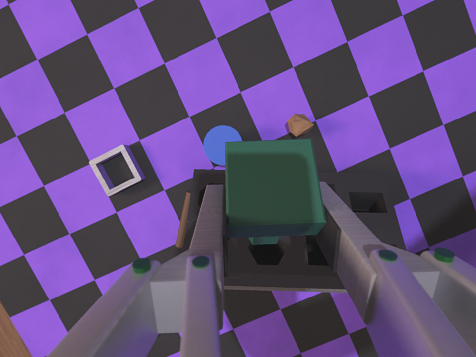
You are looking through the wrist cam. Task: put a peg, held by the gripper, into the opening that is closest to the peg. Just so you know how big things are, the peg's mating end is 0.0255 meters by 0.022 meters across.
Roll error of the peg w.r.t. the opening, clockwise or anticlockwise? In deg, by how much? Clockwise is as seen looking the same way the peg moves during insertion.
anticlockwise, 4°

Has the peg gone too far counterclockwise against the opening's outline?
Yes

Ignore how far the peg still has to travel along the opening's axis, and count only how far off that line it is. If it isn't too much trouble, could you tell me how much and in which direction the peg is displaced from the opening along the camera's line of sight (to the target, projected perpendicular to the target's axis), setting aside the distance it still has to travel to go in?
2.1 mm toward the camera

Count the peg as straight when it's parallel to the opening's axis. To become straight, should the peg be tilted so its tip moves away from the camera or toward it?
It should be tilted so its tip moves toward the camera.

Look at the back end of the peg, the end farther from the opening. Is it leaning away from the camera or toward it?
Toward it
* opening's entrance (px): (267, 248)
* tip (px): (263, 224)
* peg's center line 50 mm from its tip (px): (270, 185)
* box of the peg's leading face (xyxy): [241, 205, 285, 244]
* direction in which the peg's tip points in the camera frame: [0.01, 0.44, 0.90]
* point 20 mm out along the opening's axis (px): (270, 236)
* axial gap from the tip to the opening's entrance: 40.0 mm
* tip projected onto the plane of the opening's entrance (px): (259, 249)
